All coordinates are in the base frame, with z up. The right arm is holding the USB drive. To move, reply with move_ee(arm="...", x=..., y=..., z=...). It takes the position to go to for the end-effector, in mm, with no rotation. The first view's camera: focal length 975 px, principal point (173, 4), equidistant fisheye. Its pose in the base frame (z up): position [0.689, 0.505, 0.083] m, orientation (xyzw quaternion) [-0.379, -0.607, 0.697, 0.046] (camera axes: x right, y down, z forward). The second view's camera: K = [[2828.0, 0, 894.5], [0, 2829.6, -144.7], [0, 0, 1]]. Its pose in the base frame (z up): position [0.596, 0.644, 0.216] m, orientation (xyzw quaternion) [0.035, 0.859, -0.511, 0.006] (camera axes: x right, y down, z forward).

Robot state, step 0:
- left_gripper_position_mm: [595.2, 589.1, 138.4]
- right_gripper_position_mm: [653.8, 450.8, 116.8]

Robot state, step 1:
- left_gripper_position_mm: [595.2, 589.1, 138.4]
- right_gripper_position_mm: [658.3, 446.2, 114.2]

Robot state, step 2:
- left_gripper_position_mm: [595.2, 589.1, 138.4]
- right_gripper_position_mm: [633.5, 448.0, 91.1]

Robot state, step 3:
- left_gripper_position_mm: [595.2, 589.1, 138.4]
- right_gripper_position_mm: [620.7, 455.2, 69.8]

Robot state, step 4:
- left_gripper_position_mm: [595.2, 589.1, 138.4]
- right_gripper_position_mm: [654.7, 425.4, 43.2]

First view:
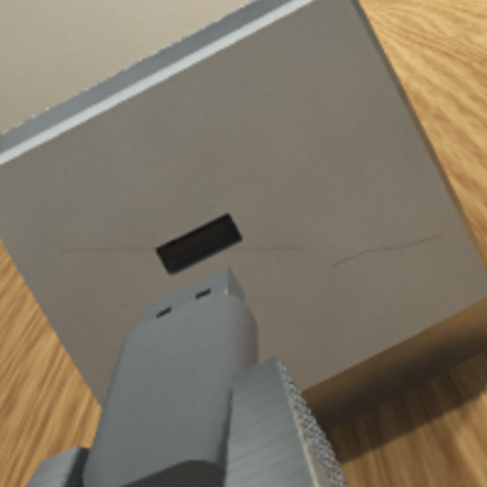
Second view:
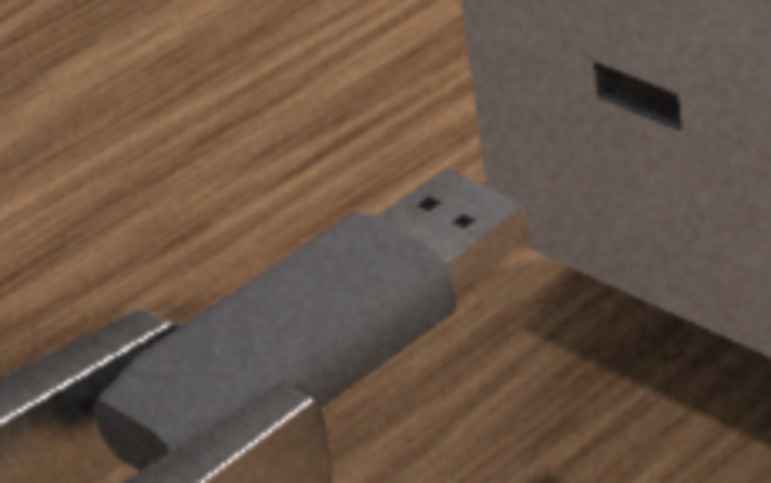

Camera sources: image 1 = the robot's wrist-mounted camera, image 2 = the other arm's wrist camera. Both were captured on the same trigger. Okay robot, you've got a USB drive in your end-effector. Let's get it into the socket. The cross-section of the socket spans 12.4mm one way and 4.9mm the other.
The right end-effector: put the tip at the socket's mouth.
move_ee(arm="right", x=639.8, y=407.5, z=43.4)
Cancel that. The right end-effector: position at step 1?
[658.3, 446.2, 114.2]
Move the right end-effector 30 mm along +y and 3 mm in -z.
move_ee(arm="right", x=654.7, y=455.4, z=40.2)
